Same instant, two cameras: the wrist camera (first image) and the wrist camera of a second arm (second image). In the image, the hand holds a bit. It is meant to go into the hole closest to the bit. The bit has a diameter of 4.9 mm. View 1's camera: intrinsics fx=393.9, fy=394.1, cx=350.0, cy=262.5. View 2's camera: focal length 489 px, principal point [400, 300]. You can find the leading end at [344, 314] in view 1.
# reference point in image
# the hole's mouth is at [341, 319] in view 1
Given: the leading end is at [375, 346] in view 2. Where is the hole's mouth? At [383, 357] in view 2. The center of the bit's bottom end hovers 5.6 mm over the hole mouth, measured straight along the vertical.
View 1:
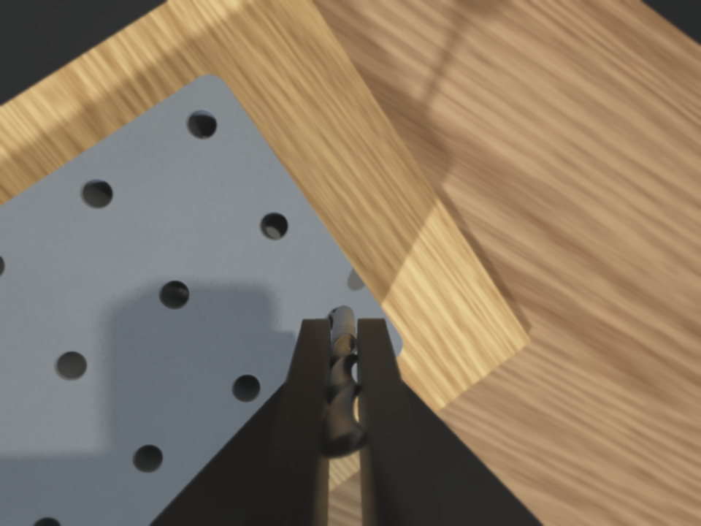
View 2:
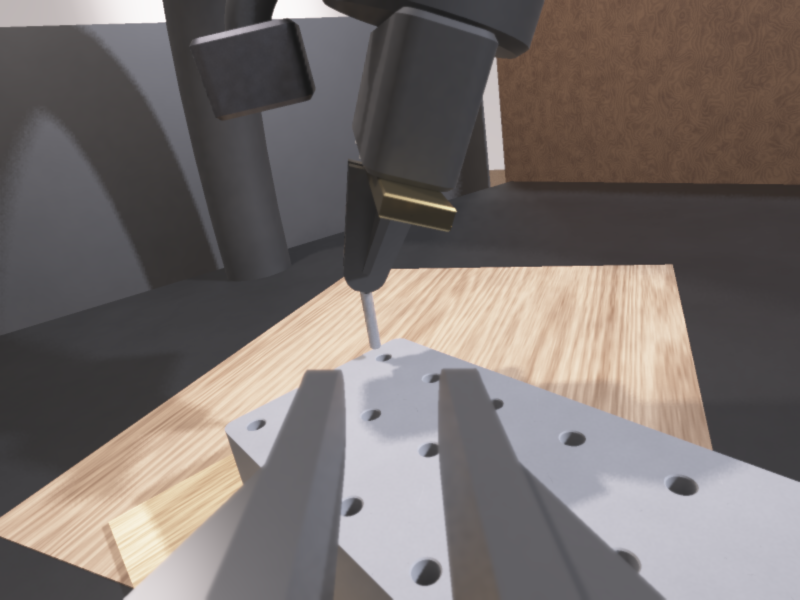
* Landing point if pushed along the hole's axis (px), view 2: [377, 358]

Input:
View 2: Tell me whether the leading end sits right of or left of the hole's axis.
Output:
Left

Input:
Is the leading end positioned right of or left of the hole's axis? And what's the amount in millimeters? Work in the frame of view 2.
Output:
Left, 2.5 mm

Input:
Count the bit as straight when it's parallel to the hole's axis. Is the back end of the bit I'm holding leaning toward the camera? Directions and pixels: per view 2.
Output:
Yes.

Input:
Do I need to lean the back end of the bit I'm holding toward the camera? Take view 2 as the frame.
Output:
No.
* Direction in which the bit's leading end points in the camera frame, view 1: [-0.02, -0.08, 1.00]
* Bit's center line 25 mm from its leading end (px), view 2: [366, 294]
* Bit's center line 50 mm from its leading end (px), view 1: [344, 400]
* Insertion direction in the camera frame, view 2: [0.15, 0.92, 0.35]

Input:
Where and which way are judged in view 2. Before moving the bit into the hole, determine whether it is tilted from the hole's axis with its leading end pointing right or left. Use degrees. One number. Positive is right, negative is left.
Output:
-1
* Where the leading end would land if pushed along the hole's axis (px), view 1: [341, 310]
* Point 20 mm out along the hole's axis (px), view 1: [351, 339]
